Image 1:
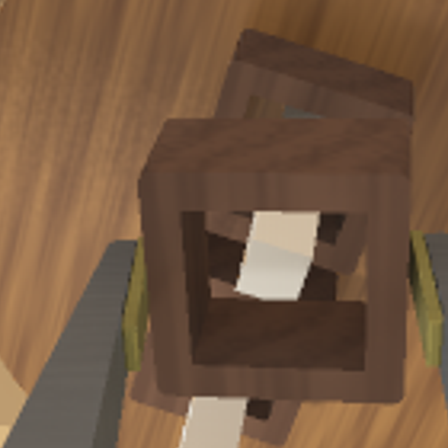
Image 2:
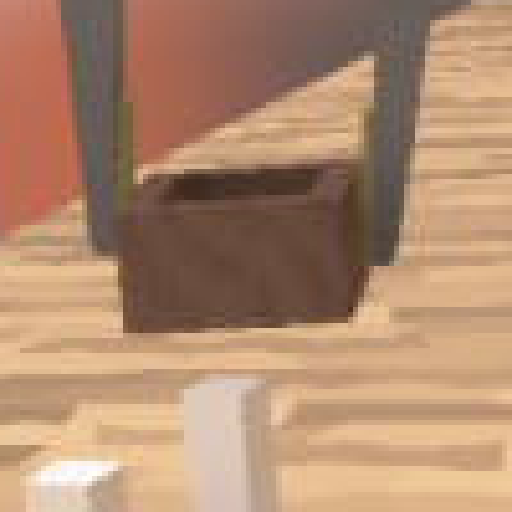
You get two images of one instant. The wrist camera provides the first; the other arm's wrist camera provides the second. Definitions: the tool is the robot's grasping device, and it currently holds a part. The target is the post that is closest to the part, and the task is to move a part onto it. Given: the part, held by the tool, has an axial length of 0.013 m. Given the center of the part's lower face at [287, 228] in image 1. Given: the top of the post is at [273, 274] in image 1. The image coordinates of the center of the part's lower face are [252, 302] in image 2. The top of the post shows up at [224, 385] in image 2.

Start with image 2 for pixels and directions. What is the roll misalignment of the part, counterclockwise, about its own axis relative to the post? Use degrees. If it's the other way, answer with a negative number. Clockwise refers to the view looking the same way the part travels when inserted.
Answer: 19

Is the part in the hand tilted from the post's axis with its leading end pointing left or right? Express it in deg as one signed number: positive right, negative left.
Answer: 0

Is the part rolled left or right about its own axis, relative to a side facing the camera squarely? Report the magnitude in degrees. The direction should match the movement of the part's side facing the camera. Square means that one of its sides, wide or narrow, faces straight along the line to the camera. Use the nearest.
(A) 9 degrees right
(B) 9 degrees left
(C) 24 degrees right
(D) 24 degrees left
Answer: B

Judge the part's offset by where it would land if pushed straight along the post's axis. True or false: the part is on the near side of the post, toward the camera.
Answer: False

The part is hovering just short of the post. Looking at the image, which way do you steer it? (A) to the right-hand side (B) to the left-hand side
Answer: B

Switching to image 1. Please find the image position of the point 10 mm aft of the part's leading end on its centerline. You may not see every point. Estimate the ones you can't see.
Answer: [278, 275]

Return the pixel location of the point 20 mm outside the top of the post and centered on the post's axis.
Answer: [254, 370]

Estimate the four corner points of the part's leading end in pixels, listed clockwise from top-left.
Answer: [161, 116], [412, 117], [405, 333], [178, 326]

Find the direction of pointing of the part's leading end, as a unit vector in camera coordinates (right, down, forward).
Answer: [0.15, -0.52, 0.84]

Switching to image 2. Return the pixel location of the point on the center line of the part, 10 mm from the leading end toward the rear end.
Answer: [244, 215]

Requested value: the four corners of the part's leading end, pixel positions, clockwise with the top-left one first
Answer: [161, 285], [373, 270], [354, 322], [121, 337]

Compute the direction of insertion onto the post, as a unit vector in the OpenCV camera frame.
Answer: [0.09, 0.99, 0.13]

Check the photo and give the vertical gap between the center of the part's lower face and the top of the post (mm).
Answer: 6.9 mm

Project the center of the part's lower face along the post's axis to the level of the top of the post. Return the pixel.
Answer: [258, 362]

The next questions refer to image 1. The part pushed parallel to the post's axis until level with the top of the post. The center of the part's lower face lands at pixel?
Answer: [293, 200]
